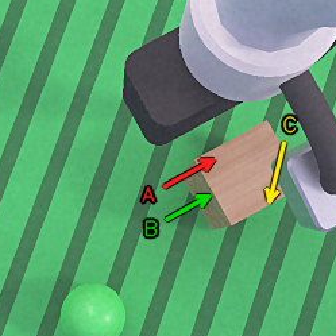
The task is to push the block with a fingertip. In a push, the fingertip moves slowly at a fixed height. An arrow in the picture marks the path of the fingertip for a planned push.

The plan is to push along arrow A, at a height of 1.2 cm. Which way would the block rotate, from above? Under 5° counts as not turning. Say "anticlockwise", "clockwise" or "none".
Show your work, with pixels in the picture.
The push goes from [165, 186] to [212, 160].
In the picture, it goes mostly right.
The center of mass is at [237, 179]. Projected to the push's height, it's at [230, 184].
The push's line passes above the center of mass.
Pushing right, above the center of mass, turns it clockwise.
Answer: clockwise
